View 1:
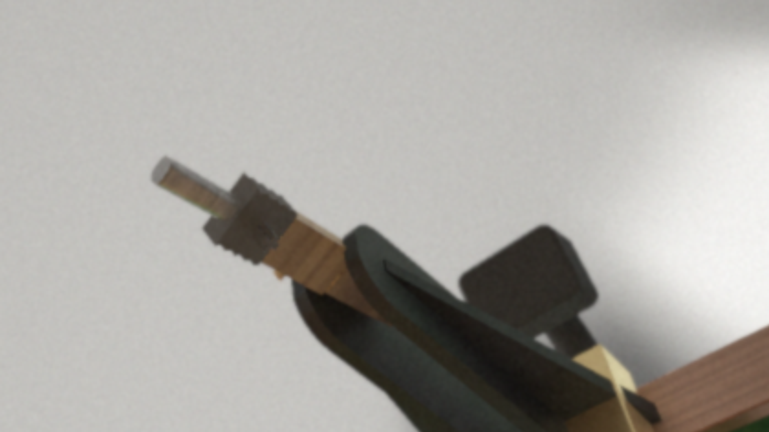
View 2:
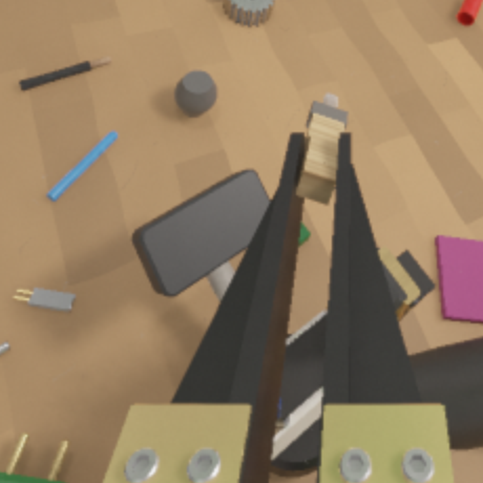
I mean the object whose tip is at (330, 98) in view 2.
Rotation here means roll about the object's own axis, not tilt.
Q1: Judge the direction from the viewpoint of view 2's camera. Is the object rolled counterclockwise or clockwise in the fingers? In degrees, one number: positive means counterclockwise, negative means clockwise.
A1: -20
